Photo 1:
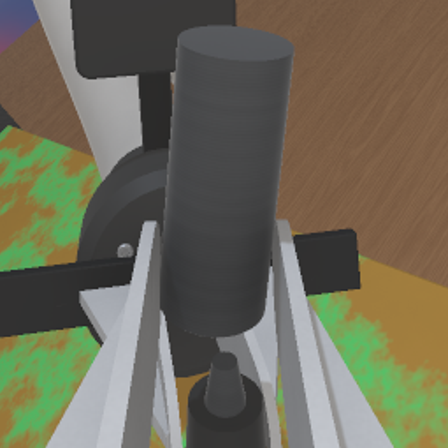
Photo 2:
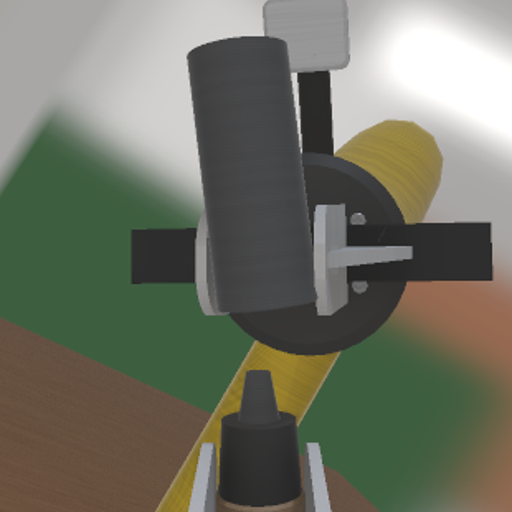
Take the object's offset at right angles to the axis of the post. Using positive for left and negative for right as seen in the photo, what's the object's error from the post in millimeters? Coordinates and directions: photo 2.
-2.2 mm

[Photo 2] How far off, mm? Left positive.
-2.2 mm

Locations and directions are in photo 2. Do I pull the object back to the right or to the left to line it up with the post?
left

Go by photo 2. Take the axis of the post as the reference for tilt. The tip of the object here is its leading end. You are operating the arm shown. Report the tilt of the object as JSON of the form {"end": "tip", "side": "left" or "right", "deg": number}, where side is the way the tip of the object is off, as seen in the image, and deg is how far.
{"end": "tip", "side": "right", "deg": 6}

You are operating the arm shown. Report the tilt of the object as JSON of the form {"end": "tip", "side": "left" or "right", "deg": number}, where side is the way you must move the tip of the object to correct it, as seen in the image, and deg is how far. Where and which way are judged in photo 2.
{"end": "tip", "side": "left", "deg": 6}

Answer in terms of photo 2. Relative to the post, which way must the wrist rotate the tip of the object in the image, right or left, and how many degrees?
Left, 6 degrees
